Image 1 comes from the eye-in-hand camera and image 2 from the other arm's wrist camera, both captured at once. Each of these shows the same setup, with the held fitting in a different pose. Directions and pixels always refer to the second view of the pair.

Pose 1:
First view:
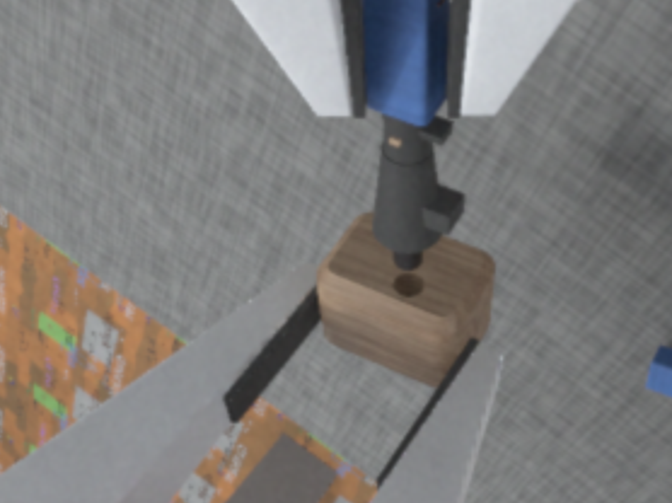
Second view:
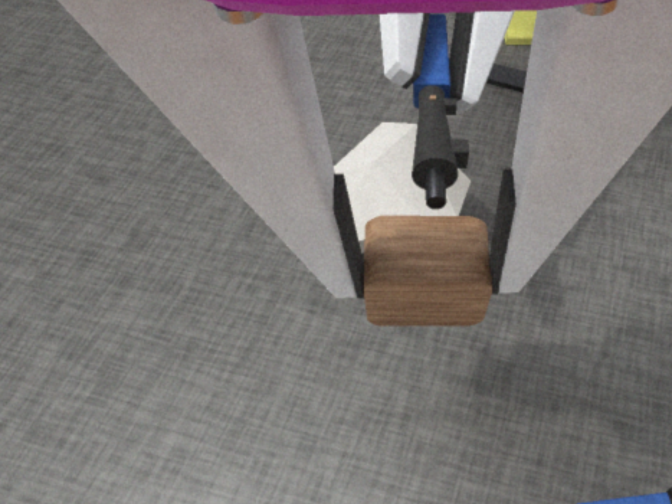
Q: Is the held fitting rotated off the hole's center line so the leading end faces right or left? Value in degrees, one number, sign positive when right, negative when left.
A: 0

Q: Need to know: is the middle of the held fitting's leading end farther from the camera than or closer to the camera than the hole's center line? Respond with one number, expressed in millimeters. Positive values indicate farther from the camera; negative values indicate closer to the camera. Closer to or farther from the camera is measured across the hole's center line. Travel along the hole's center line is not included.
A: -0.1
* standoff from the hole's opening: 7.2 mm

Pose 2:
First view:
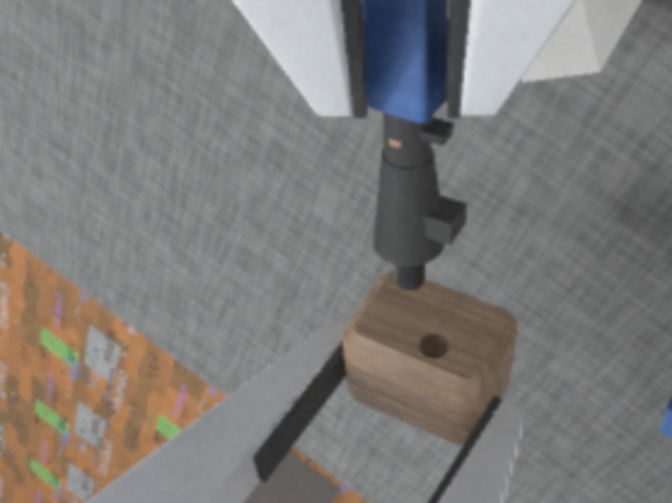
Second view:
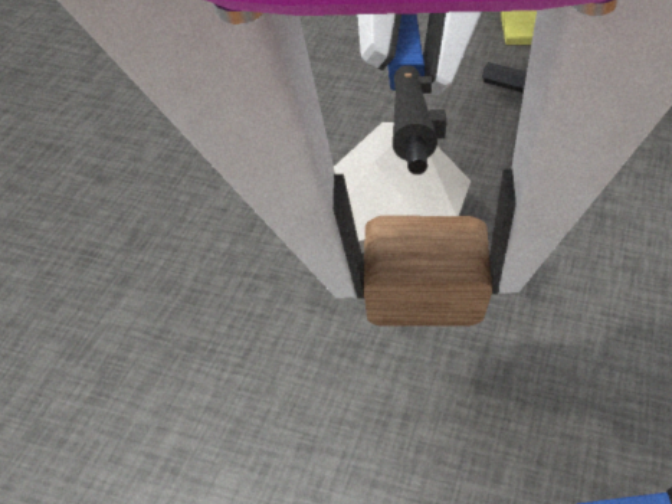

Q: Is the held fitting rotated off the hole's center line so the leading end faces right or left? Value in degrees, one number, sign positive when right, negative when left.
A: 4

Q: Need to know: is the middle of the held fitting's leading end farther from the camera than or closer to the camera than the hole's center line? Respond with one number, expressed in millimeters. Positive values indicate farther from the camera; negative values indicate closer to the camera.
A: -1.3
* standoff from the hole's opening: 18.2 mm

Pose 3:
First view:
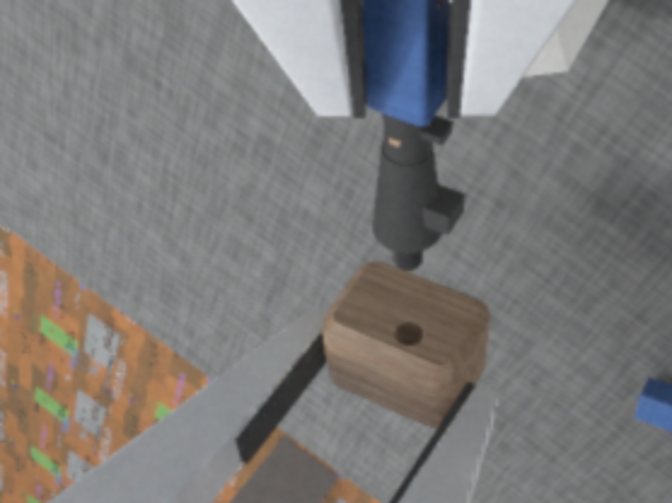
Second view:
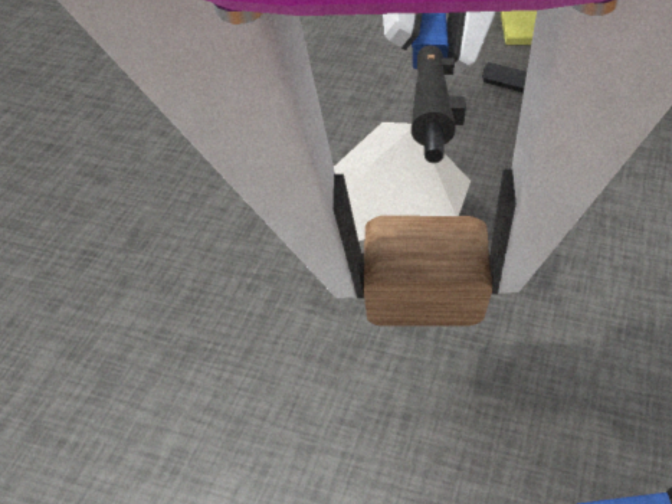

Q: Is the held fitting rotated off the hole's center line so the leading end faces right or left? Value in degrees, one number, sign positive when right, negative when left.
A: 0

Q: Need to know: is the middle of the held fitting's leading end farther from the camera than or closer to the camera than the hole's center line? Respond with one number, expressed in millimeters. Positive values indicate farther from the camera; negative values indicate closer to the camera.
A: 0.0
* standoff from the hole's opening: 22.9 mm
